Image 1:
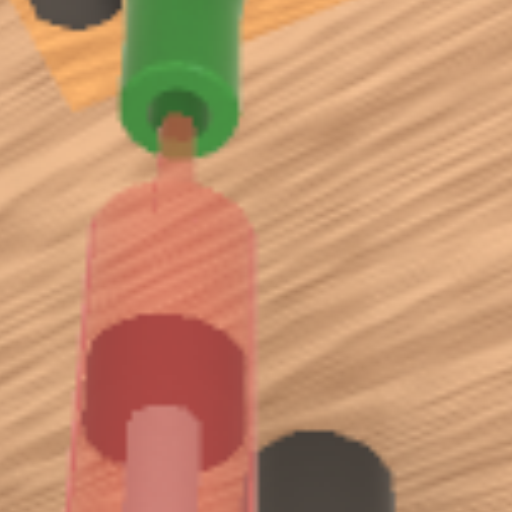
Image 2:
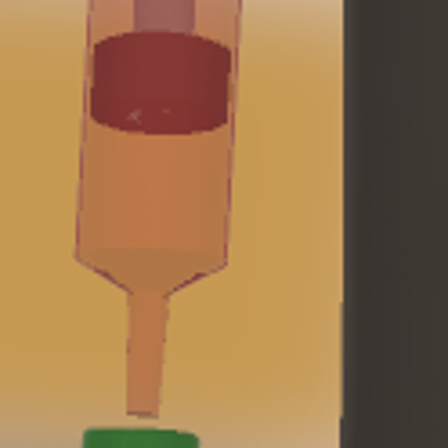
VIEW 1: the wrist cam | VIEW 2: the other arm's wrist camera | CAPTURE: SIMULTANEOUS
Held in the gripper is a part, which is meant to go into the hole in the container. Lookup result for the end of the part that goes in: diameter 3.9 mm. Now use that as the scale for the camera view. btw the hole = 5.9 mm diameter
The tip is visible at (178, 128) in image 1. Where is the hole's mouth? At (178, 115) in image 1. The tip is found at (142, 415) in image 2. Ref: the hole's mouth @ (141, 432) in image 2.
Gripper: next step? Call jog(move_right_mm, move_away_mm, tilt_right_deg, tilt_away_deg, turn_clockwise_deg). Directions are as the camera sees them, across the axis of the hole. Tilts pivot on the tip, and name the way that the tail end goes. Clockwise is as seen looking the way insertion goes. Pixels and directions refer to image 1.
jog(0.0, 0.0, 0, 0, 0)

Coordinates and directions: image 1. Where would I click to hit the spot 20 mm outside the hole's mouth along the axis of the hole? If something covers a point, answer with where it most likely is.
(171, 280)

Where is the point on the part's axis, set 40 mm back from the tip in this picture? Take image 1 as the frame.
(161, 490)

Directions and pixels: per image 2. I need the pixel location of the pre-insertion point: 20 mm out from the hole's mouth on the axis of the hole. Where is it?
(152, 219)

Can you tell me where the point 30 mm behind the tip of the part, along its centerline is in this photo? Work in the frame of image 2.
(159, 95)

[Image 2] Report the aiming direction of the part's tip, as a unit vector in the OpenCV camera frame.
[-0.05, 1.00, 0.00]

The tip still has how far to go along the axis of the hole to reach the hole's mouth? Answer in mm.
1.6 mm

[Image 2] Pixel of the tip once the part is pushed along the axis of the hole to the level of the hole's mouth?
(141, 432)

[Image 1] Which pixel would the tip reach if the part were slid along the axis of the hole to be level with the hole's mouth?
(178, 115)

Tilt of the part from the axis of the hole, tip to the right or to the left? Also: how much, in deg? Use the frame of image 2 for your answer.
0°
